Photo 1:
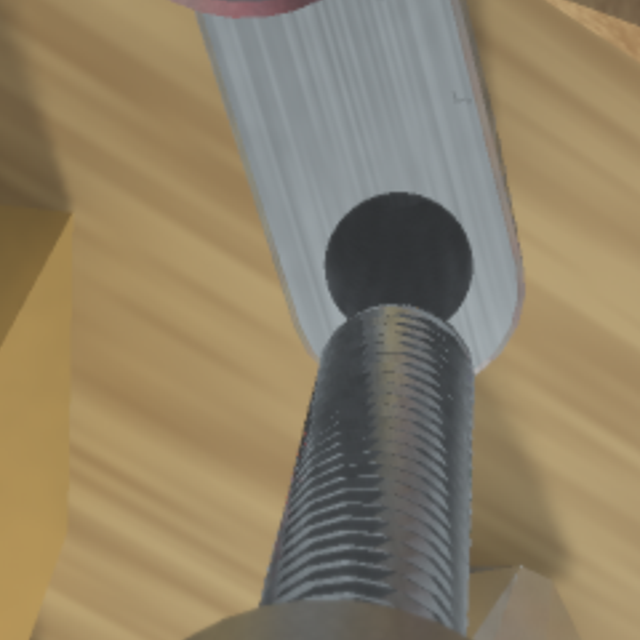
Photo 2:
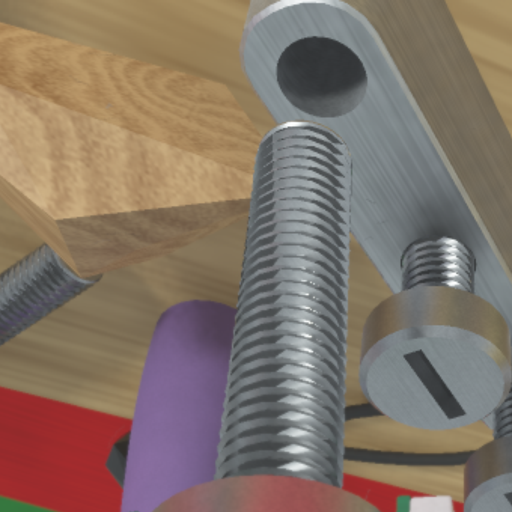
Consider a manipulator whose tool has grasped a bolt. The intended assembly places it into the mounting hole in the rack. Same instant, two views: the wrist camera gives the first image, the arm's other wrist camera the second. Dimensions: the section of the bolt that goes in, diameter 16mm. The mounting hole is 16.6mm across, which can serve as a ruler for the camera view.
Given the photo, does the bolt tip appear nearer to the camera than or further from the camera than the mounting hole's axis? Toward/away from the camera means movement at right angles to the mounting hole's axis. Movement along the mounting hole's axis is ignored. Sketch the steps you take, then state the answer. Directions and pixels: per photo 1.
Photo 1: tip at [396, 378], mounting hole at [398, 267]
Photo 2: tip at [305, 158], mounting hole at [322, 78]
Let g be the gap along the axis, d the offset away from photo 1's camera, and s the offset to the right in photo 1
s ≈ -0.2 mm
In photo 1 it looks 10.7 mm out along the axis: 0.29 g + 0.96 d = 10.7
In photo 2 it looks 13.1 mm out along the axis: 0.54 g - 0.78 d + 0.33 s = 13.1
Solving: g = 28.2 mm, d = 2.6 mm
So: further

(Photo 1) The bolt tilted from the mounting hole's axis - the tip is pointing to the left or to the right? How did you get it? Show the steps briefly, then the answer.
Tip at [396, 378]
50 mm back along its center line: [364, 608]
If it were straight, that would be at [396, 609]
The difference has a component of 31.6 px to the left
At about 13.06 px/mm, that's 31.6 / 13.06 = 2.4 mm
Its back end leans asin(2.4 / 50) = 3° that way, so its tip points to the right
So: right
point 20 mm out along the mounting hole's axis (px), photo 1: [398, 326]
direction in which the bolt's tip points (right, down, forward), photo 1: [0.06, -0.53, 0.84]
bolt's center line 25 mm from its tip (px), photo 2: [297, 257]
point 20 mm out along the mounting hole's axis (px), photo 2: [312, 142]
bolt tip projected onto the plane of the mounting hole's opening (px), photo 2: [319, 65]
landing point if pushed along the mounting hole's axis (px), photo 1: [396, 289]

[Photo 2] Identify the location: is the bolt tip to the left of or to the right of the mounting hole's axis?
left

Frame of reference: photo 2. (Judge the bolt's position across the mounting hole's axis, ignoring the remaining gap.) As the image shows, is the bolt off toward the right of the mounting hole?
No
